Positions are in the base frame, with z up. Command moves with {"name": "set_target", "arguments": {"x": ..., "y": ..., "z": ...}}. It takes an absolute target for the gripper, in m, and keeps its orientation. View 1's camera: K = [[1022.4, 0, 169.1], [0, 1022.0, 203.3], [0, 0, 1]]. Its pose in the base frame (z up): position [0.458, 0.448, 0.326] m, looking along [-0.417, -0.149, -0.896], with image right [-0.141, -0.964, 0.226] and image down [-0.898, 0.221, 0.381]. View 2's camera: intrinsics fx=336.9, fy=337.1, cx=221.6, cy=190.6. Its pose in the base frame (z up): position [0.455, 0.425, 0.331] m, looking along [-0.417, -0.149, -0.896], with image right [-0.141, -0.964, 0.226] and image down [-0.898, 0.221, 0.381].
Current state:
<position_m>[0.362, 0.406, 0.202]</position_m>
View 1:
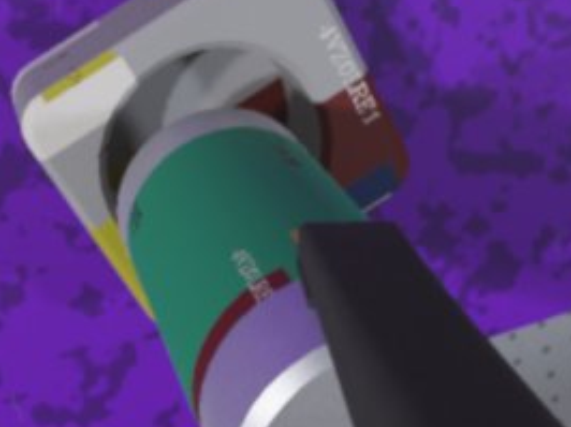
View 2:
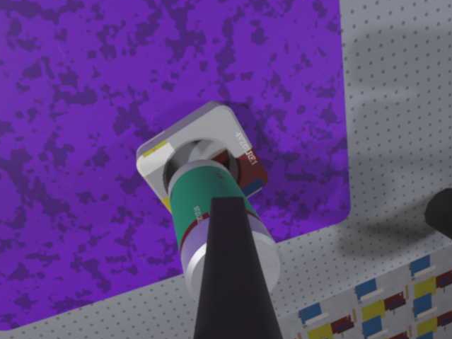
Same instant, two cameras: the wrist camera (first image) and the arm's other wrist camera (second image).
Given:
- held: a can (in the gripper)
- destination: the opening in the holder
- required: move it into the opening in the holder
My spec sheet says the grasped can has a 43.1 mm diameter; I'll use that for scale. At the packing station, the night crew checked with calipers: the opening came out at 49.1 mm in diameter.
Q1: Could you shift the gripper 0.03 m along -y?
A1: {"name": "set_target", "arguments": {"x": 0.362, "y": 0.376, "z": 0.202}}
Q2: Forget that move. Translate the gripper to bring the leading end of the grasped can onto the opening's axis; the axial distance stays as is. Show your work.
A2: Now at [0.362, 0.406, 0.202]
Move by [0.006, -0.004, 0.000]
x: 0.362 + 0.006 = 0.368
y: 0.406 - 0.004 = 0.402
z: 0.202 + 0.000 = 0.202
=> {"name": "set_target", "arguments": {"x": 0.368, "y": 0.402, "z": 0.202}}
